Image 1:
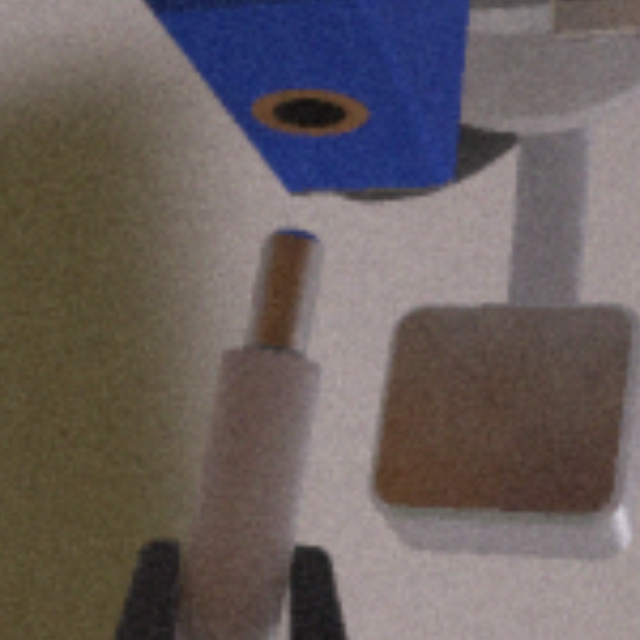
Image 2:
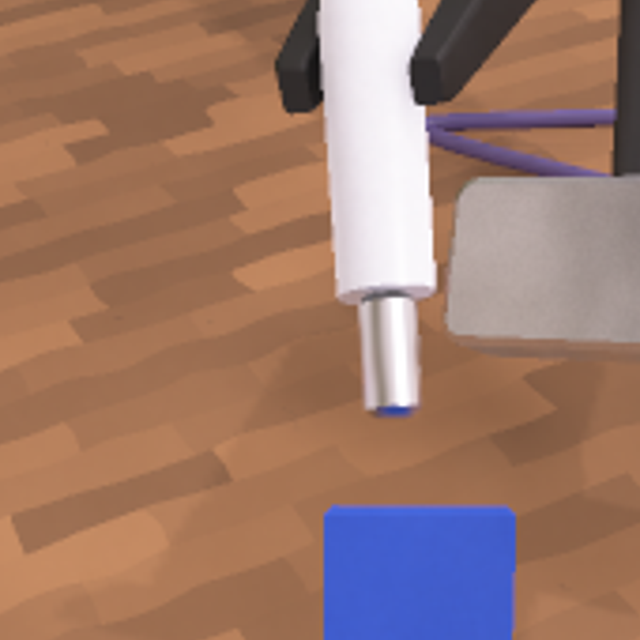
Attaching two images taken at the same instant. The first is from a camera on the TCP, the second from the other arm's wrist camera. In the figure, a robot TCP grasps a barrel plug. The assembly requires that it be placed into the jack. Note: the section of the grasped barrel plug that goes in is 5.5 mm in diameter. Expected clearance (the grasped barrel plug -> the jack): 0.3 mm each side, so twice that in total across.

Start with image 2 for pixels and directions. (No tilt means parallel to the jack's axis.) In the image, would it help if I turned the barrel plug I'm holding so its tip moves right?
No

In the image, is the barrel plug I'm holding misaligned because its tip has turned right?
Yes

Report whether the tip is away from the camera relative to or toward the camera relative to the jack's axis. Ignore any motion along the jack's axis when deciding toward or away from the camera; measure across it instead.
toward

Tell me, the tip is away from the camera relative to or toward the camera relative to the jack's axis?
toward

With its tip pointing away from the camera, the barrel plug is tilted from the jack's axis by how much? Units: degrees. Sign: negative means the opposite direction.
-1.4

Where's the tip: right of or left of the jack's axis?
left

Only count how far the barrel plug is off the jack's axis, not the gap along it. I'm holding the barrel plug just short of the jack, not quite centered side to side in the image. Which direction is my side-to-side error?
Leftward.
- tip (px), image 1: (295,235)
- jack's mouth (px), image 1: (309,112)
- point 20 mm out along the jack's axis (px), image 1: (287,357)
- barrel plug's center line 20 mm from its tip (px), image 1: (254,465)
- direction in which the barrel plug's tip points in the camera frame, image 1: [0.17, -0.98, 0.00]
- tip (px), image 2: (394,417)
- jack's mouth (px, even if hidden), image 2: (413,508)
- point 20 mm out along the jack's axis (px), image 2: (417,296)
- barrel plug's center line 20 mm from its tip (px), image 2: (379,191)
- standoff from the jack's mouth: 8.2 mm
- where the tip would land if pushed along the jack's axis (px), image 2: (392,507)
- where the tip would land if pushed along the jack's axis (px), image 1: (304,140)
